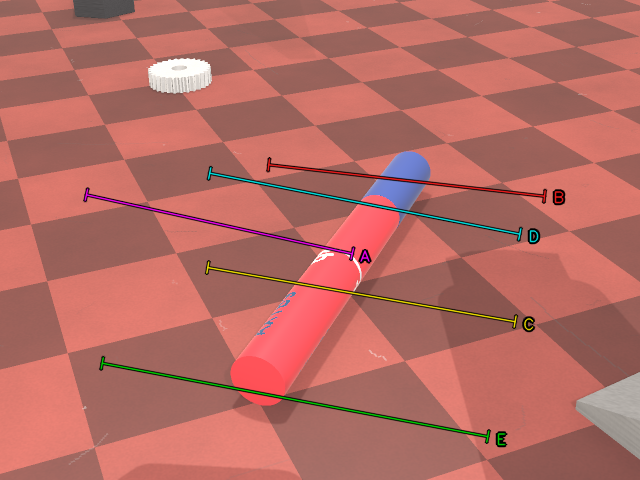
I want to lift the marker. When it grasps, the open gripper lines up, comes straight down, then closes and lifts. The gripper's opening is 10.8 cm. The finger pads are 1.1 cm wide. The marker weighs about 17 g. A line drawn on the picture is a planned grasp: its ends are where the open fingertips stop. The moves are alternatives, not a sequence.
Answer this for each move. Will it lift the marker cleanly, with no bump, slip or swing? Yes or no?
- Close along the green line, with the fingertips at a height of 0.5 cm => Yes
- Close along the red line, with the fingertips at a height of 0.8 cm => Yes
